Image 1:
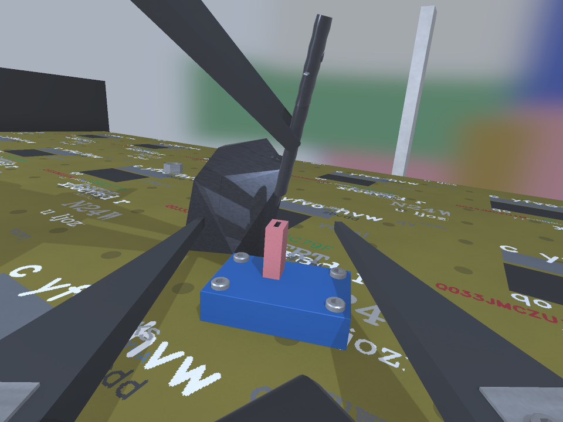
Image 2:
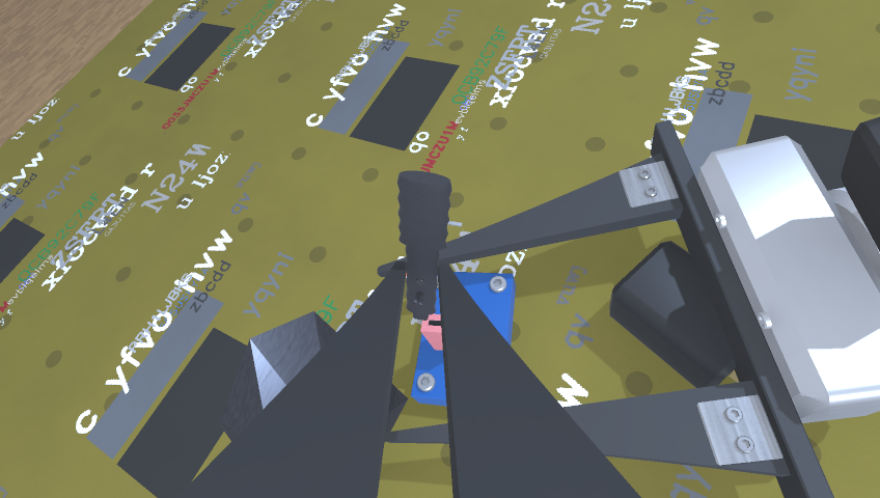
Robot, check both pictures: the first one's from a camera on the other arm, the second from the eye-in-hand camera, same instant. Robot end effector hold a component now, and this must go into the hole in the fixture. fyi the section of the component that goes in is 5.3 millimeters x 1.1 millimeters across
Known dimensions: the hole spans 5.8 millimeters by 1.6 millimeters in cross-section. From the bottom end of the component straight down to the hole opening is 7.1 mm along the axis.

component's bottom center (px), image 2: (420, 318)

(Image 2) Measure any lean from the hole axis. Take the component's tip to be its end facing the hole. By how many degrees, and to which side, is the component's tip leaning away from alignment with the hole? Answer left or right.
16 degrees, left

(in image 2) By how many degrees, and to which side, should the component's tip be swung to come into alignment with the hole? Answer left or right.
16 degrees, right
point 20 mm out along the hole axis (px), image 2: (422, 300)
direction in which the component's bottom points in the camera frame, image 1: [-0.21, 0.81, 0.54]
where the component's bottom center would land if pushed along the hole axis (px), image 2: (425, 326)
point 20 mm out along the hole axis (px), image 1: (281, 174)
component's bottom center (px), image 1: (277, 204)

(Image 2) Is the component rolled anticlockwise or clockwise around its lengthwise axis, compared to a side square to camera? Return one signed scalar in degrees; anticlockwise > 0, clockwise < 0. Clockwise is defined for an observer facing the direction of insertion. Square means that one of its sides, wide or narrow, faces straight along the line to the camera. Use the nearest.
-10

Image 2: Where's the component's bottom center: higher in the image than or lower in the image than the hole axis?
lower
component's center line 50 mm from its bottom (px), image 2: (423, 220)
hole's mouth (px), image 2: (436, 323)
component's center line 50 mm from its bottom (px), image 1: (310, 72)
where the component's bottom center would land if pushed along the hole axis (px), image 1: (276, 220)

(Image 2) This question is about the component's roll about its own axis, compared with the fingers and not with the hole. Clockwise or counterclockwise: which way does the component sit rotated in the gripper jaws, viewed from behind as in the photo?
Clockwise

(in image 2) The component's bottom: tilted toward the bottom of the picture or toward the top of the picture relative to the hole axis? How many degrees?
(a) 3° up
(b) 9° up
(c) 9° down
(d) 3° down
c

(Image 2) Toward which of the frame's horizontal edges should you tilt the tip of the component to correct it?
Toward the top edge
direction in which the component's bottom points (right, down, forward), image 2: [-0.05, 0.64, 0.77]

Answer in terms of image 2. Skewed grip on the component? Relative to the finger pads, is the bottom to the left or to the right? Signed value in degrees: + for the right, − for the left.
0
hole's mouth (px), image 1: (277, 224)
